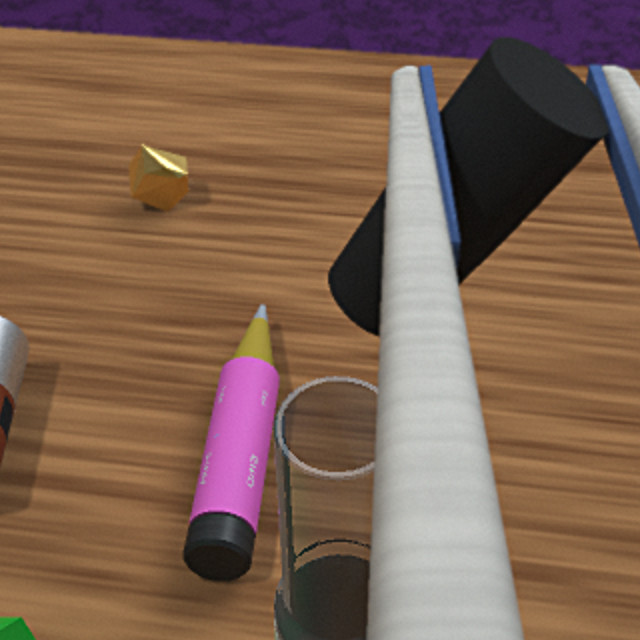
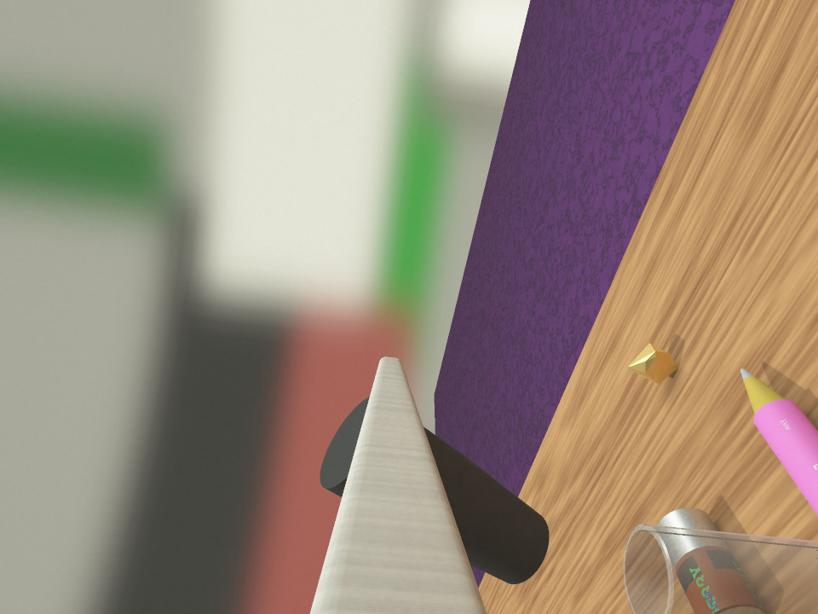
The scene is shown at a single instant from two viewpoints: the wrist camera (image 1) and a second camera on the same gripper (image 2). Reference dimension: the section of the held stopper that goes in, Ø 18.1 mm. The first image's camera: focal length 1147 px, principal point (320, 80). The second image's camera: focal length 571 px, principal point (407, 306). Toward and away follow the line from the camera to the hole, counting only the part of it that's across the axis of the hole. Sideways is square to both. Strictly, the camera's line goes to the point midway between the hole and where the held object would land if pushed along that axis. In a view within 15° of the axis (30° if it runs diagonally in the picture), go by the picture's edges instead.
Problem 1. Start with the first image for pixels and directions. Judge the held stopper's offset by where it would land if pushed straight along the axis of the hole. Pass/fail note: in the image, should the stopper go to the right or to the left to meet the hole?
To the left

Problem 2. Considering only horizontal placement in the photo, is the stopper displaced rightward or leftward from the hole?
It's displaced rightward.

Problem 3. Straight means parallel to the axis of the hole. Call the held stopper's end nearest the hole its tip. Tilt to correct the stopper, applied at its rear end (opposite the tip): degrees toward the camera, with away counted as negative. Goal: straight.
2°

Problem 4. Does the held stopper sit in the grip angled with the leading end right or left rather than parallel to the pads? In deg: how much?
left, 30°

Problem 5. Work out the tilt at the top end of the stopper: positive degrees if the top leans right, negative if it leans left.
+32°

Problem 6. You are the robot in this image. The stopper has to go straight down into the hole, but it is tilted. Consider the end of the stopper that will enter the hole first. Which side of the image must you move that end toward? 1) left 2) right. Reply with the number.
2
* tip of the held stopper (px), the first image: (371, 297)
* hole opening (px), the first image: (337, 424)
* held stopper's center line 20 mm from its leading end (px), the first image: (446, 209)
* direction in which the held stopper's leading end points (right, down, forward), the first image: [-0.51, 0.72, 0.47]
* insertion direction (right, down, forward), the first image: [0.02, 0.83, 0.56]
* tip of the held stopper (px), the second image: (521, 546)
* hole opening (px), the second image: (645, 576)
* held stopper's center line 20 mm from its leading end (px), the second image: (449, 501)
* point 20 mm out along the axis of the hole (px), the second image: (554, 567)
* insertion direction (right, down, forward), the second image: [0.99, 0.12, 0.07]
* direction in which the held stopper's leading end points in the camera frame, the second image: [0.77, 0.57, 0.30]
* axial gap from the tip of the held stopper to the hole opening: 28.6 mm
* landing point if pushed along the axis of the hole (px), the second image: (653, 559)
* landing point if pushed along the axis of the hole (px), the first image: (369, 423)

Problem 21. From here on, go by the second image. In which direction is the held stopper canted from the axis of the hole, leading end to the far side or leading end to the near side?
far side

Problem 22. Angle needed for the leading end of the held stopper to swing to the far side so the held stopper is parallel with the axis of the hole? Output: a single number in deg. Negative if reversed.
-25
